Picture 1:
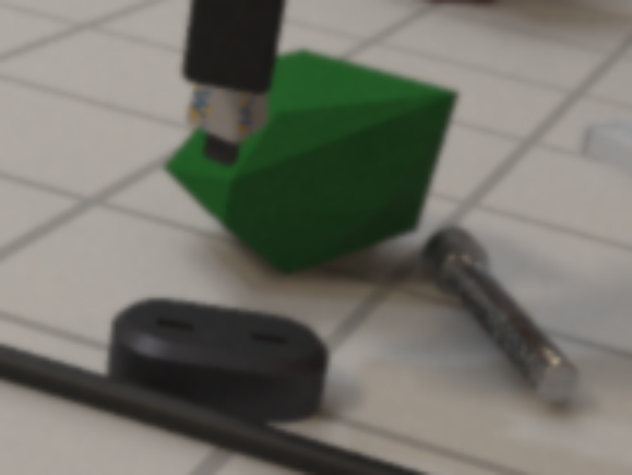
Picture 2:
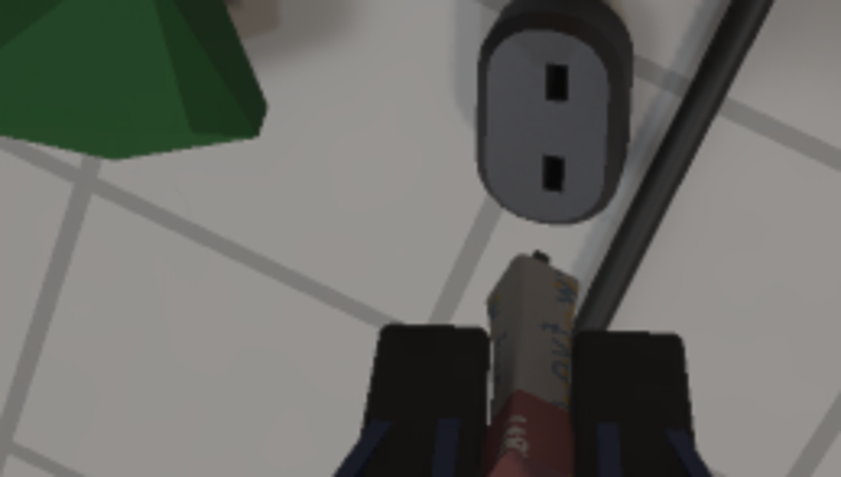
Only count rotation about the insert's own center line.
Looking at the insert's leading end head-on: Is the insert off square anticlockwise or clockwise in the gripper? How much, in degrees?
Anticlockwise, 27 degrees
